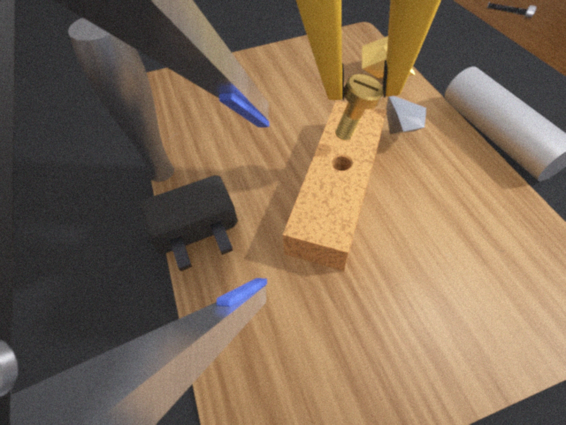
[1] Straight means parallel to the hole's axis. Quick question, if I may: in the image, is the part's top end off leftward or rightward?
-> It is off 14° rightward.
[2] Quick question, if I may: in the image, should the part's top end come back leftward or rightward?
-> It should come back 14° leftward.
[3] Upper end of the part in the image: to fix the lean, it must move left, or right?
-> left
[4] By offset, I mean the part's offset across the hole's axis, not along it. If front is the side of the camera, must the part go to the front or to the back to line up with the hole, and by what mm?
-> To the front, 10.5 mm.
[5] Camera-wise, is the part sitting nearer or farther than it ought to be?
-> farther
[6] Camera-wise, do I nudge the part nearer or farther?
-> nearer
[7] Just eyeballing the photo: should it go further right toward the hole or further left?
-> It should go further right.
